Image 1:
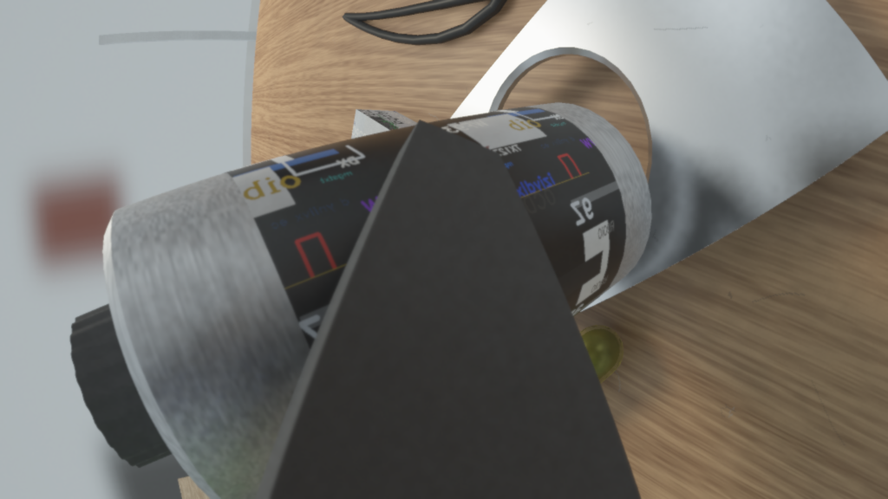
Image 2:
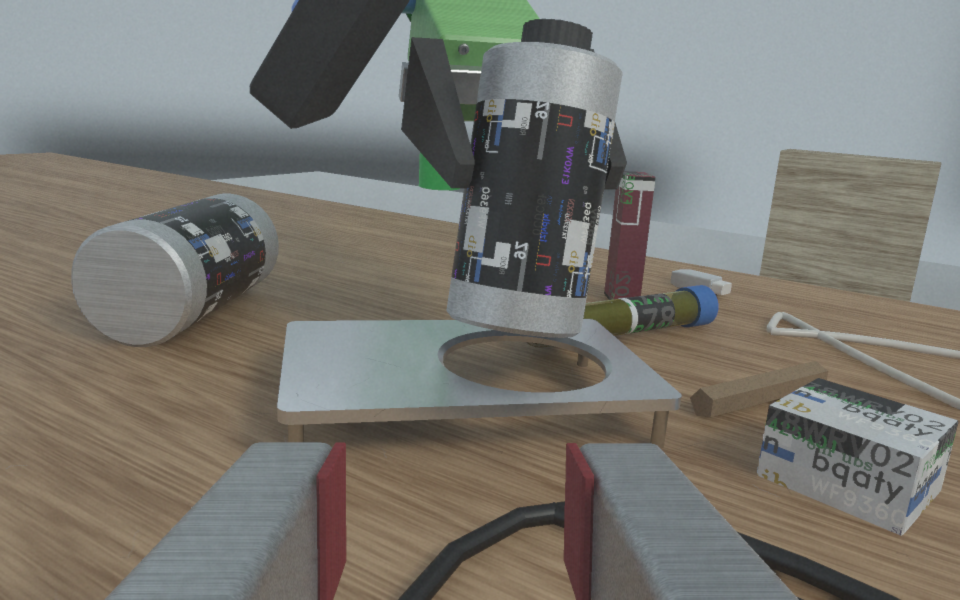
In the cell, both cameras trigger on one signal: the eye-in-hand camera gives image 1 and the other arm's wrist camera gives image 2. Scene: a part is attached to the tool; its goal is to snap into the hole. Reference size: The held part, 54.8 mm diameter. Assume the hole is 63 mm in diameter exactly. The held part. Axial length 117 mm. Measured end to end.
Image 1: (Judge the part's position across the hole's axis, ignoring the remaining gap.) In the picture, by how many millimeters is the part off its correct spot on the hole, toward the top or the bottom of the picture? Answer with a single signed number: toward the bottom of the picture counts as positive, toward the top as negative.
+14.3 mm

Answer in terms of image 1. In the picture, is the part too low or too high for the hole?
It's too low in the picture.

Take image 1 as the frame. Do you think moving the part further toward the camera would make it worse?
Yes

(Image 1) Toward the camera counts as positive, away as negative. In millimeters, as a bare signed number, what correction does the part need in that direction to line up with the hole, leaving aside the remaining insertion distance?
-10.3

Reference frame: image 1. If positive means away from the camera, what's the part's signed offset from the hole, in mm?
-10.3 mm

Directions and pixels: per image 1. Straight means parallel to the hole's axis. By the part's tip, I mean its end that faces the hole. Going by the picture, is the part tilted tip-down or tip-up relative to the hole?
tip-up

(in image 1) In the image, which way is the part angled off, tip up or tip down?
Tip up

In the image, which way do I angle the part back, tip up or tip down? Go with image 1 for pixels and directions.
Tip down
